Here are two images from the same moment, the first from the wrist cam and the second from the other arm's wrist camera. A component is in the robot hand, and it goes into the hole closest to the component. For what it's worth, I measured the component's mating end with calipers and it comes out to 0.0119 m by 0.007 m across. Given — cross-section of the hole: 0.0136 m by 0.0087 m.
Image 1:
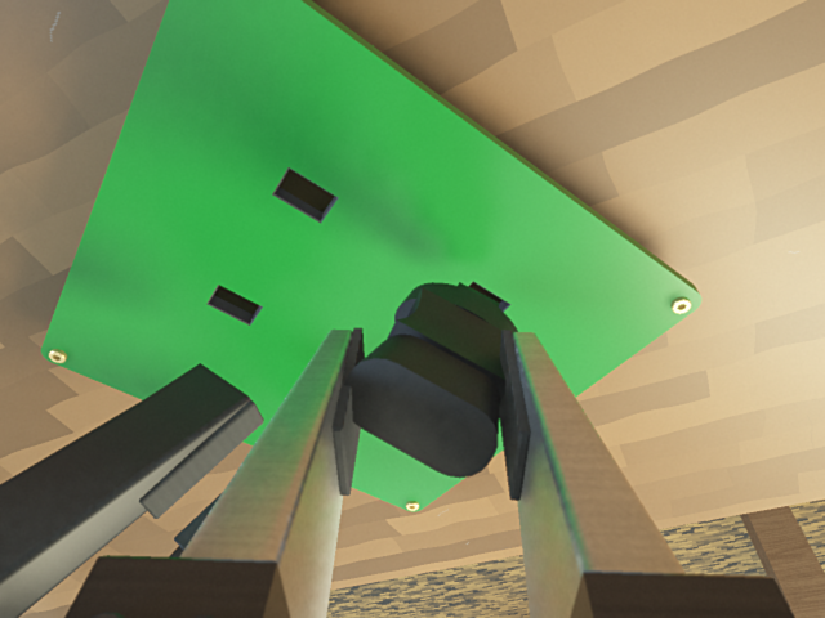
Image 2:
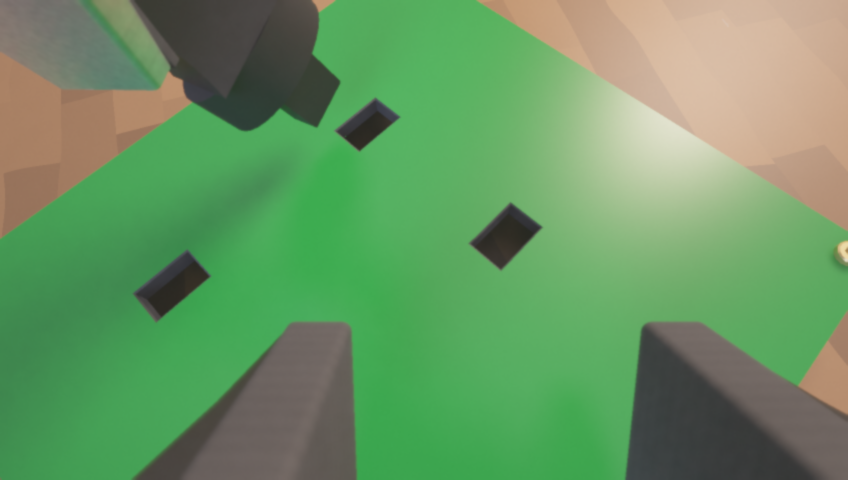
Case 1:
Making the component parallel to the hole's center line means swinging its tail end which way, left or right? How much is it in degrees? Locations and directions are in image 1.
right, 10°

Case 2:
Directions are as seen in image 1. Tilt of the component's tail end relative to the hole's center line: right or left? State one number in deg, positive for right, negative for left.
-10

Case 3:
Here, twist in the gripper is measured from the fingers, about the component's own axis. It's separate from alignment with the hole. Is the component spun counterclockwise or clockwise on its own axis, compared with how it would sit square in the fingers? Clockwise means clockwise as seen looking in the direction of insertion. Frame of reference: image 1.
clockwise

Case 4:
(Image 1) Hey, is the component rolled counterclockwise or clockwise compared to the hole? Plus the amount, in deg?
counterclockwise, 13°

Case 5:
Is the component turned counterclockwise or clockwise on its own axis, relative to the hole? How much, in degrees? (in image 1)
counterclockwise, 13°

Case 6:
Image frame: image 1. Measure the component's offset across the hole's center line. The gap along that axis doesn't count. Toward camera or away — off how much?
9 mm toward the camera.

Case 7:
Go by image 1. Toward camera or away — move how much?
9 mm away from the camera.

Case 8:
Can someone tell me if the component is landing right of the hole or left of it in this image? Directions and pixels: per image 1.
It's landing left of it.

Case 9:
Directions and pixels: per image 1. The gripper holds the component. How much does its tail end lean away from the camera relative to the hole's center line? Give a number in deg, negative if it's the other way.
-21
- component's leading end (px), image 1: (473,302)
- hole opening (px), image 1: (482,303)
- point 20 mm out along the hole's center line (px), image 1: (486,350)
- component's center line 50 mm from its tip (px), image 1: (432,389)
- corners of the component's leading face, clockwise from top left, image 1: (460,282), (498,302), (486,323), (449,302)
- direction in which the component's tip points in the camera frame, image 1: [0.25, -0.33, 0.91]
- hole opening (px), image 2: (367,123)
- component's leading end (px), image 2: (318,101)
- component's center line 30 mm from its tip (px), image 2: (217,17)
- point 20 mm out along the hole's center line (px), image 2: (353,64)
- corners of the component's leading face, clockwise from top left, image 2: (319,75), (340,83), (317,127), (297,119)
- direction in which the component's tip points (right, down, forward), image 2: [0.39, 0.23, 0.89]
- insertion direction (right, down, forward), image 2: [0.04, 0.41, 0.91]
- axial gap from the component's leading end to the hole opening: 11 mm
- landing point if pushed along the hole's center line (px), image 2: (329,131)
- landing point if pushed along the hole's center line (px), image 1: (471,277)

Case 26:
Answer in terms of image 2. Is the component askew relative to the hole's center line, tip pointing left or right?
right

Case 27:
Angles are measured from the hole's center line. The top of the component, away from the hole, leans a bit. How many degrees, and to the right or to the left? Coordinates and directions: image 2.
22° to the left
